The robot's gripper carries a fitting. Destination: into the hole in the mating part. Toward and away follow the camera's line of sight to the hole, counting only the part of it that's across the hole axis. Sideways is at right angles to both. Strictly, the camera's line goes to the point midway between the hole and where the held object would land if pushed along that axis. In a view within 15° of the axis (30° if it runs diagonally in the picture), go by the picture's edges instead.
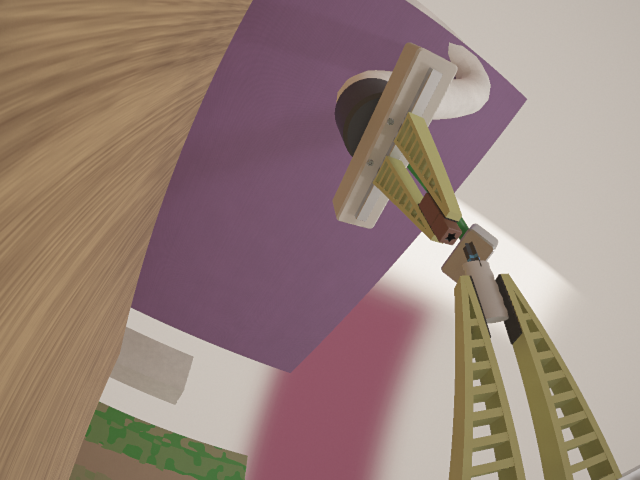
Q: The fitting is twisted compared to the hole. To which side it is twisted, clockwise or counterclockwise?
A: Counterclockwise
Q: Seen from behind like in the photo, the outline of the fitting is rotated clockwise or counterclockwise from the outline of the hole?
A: counterclockwise
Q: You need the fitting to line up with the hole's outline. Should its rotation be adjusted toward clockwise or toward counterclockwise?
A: It should be adjusted toward clockwise.
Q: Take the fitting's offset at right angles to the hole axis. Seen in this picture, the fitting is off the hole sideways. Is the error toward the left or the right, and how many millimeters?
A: Toward the right, 5.1 mm
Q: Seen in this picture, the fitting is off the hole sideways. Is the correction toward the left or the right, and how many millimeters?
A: Toward the left, 5.1 mm
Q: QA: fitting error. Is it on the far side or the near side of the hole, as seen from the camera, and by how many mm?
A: Near side, 8.8 mm
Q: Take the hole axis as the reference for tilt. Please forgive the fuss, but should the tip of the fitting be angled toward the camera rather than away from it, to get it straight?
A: No
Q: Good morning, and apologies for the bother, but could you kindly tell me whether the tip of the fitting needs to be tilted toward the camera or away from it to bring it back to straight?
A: Away
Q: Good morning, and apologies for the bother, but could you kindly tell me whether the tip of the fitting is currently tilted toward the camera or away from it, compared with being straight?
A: Toward
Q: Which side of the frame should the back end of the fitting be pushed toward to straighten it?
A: Right
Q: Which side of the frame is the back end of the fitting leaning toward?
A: Left
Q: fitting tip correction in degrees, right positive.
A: -8
